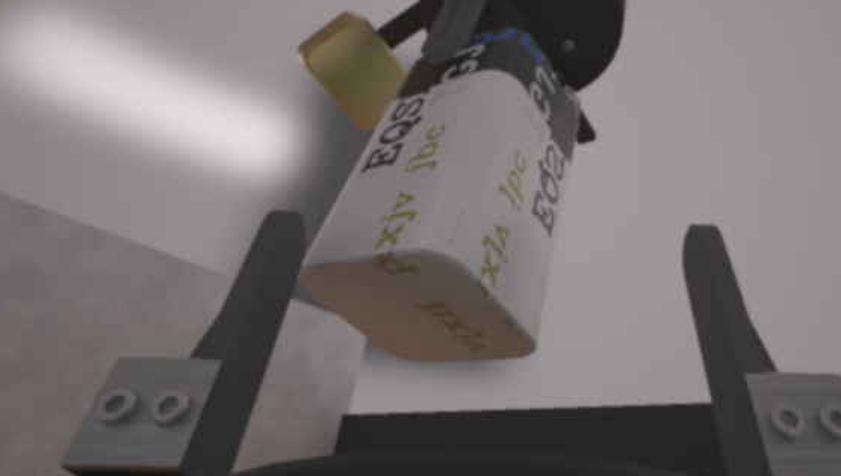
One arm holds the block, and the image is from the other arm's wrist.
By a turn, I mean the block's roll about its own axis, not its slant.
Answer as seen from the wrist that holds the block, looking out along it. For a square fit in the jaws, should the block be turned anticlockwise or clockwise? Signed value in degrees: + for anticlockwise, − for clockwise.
-2.7
